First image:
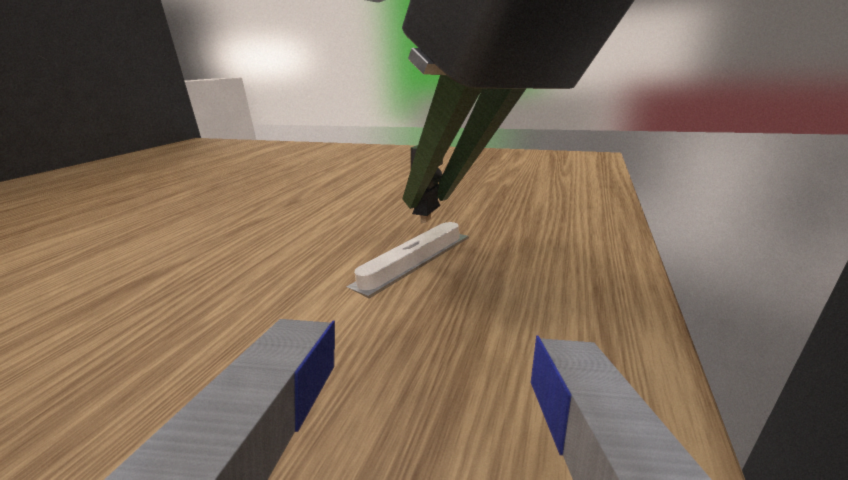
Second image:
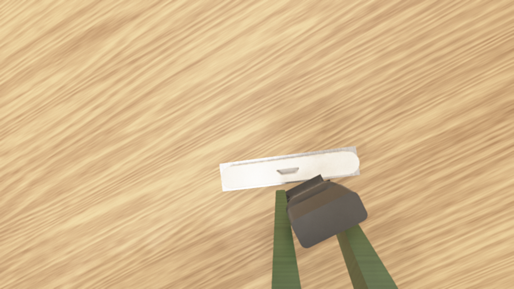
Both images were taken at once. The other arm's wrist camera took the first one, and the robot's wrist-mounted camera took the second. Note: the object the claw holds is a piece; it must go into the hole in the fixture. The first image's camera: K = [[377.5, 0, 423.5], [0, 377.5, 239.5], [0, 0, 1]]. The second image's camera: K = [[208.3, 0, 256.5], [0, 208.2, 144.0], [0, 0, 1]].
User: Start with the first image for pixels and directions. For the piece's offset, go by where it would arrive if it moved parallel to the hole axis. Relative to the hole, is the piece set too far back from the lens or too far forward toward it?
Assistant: Too far forward toward the lens, 3 mm.
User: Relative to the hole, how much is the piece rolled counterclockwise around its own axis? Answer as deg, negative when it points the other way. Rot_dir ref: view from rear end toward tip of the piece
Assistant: 19.0
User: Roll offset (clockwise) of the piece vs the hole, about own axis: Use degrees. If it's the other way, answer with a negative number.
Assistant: -19.0
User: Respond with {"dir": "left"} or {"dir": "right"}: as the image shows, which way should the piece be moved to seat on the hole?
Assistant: {"dir": "left"}
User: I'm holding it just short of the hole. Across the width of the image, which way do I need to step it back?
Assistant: To the left.
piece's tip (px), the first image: (426, 220)
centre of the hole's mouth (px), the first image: (412, 245)
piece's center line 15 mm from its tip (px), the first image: (426, 201)
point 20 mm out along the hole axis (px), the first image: (409, 221)
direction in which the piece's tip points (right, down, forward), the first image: [-0.01, 0.93, 0.38]
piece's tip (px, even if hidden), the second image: (302, 188)
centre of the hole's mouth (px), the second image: (288, 171)
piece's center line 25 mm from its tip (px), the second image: (311, 198)
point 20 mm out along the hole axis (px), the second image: (289, 174)
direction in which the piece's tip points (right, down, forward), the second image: [0.01, -0.04, 1.00]
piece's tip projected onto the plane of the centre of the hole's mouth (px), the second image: (299, 184)
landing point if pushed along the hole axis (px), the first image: (429, 244)
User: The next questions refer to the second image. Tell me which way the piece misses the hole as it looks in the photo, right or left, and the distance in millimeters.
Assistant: Right, 9 millimeters
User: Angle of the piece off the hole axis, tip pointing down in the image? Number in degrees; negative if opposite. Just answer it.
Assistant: -4.3
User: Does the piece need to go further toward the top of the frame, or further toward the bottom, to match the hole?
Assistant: Further toward the top
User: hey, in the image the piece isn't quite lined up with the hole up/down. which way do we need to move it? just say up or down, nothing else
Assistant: up
